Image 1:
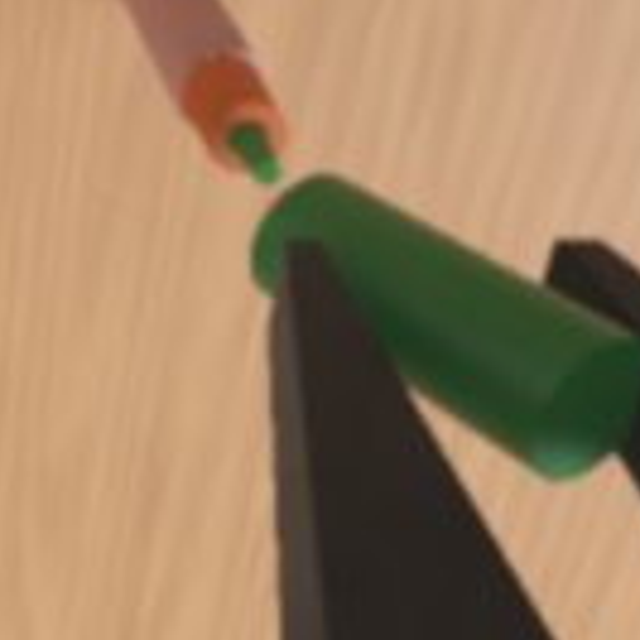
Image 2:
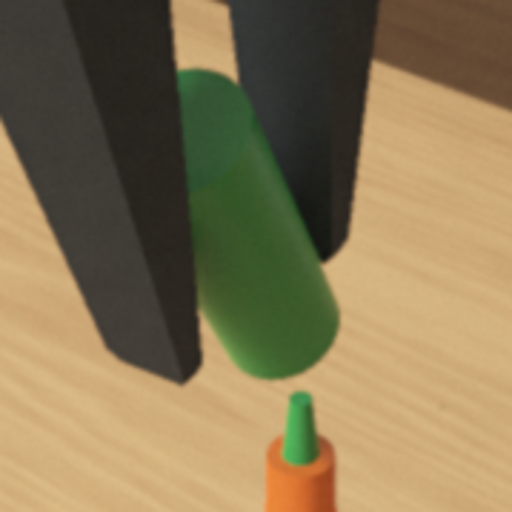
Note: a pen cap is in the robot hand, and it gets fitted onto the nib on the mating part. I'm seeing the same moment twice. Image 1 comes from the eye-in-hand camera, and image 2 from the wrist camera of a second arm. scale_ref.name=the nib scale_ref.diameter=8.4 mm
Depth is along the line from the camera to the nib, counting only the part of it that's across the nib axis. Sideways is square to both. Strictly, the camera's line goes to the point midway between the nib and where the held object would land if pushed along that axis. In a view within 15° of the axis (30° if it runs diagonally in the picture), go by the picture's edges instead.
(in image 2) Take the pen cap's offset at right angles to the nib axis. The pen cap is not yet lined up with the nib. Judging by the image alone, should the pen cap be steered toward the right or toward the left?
Toward the right
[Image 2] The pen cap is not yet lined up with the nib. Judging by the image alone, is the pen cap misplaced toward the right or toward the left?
Toward the left
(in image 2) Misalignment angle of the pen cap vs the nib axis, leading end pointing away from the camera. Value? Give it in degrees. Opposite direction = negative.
23
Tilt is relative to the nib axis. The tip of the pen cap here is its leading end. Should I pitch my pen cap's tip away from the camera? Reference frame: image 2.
No.
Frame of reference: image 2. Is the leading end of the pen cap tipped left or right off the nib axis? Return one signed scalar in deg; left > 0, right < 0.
-15
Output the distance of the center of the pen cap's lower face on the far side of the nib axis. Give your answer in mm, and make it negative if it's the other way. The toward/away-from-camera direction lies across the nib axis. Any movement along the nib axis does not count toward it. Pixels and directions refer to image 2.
0
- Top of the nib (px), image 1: [267, 174]
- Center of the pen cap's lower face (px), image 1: [302, 235]
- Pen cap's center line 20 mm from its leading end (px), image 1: [480, 342]
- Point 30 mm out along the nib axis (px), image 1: [365, 347]
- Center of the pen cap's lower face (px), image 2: [281, 327]
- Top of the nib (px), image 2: [300, 398]
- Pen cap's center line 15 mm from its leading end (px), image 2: [236, 242]
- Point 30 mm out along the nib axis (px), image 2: [300, 131]
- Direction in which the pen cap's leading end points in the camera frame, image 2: [0.25, 0.32, 0.91]
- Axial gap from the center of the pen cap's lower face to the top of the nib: 9 mm
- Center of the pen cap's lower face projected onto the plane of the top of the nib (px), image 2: [282, 397]
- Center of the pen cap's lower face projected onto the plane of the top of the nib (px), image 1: [276, 189]
